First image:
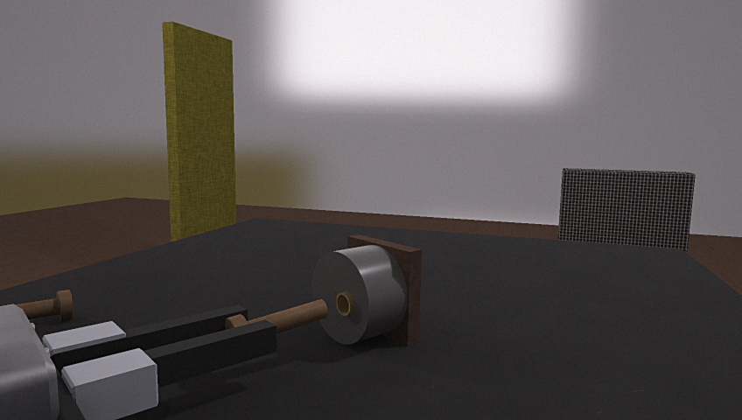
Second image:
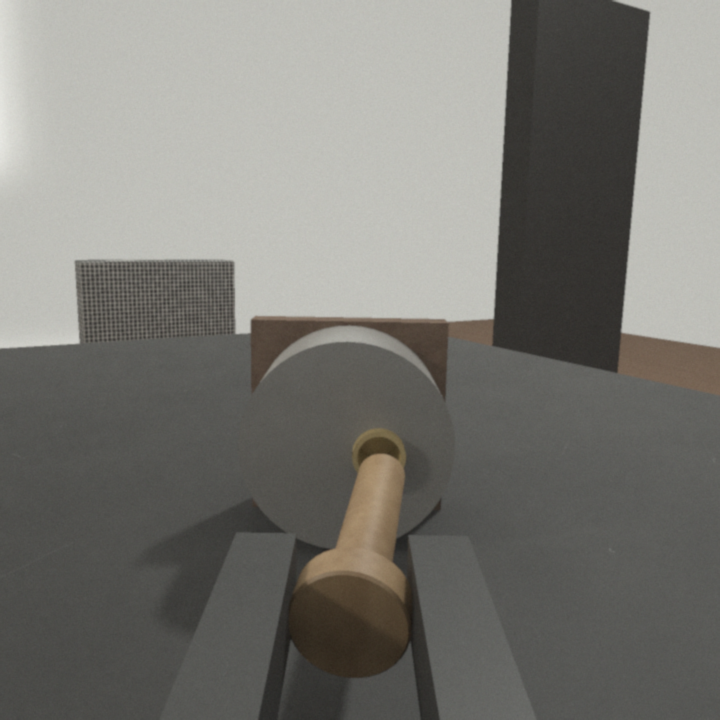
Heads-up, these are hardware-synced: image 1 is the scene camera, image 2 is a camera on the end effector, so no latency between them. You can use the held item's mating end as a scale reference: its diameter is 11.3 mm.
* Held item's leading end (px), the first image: (323, 308)
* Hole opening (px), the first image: (342, 304)
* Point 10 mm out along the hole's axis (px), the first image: (329, 307)
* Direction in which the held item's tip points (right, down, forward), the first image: [0.83, -0.17, 0.53]
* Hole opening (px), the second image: (379, 457)
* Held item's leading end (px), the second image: (381, 475)
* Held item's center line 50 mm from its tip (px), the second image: (352, 604)
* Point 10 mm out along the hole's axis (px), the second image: (380, 470)
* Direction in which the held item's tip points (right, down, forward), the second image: [0.13, -0.28, 0.95]
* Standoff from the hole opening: 14.9 mm
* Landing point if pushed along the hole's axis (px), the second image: (379, 455)
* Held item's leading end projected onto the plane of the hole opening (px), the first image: (343, 303)
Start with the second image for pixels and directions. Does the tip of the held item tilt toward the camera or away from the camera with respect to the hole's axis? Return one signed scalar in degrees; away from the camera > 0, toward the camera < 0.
-5.0
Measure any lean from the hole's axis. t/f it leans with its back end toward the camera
false
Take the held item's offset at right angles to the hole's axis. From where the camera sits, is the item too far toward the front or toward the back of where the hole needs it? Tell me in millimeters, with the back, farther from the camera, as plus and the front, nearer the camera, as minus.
-0.6 mm
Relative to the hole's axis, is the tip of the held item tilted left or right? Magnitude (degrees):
Right, 8.2 degrees
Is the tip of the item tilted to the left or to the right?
The tip is tilted to the right.
